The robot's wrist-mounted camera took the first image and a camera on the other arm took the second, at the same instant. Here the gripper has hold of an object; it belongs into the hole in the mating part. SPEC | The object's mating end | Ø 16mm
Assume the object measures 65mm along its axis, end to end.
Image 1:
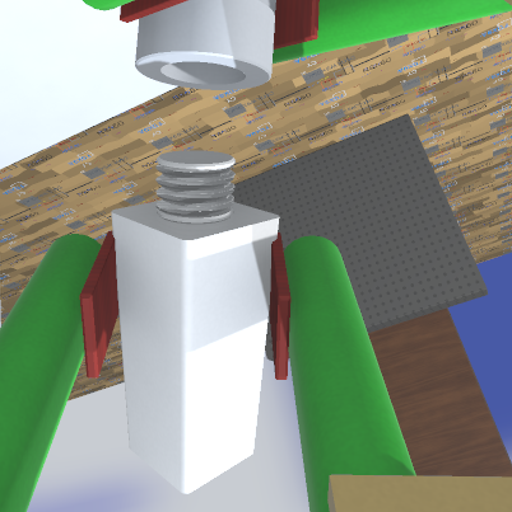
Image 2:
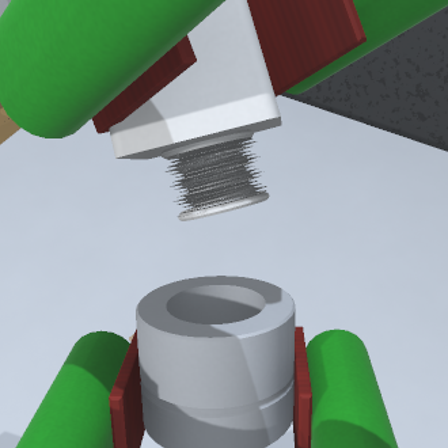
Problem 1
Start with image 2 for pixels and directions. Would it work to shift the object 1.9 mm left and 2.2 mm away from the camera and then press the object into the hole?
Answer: No. Swing the object's back end 13° right and 13° towards the camera, pivoting on its tip. Then make that move, and guide it straight in.
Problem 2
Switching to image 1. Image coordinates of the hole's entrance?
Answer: (203,73)
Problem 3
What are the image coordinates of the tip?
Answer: (196,156)
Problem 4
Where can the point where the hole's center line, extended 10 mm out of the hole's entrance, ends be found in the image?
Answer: (199,121)
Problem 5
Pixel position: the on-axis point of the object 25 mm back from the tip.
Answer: (194,276)
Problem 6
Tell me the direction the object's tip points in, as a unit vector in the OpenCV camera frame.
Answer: [0.03, -0.98, -0.19]
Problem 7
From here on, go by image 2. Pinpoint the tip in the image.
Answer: (224,210)
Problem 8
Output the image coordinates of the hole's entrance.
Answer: (216,303)
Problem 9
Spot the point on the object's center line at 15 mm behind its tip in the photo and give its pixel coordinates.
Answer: (201,119)
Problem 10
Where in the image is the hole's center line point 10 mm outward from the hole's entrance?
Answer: (214,249)
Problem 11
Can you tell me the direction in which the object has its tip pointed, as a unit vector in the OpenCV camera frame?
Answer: [0.24, 0.96, 0.14]
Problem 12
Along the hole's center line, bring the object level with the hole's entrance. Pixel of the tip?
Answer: (227,308)
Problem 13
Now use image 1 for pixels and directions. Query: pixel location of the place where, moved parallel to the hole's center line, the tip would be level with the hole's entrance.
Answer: (202,70)
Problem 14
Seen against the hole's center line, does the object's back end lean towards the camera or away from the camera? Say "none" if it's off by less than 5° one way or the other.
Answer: Away
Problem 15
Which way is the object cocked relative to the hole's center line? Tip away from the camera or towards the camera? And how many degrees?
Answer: 18° towards
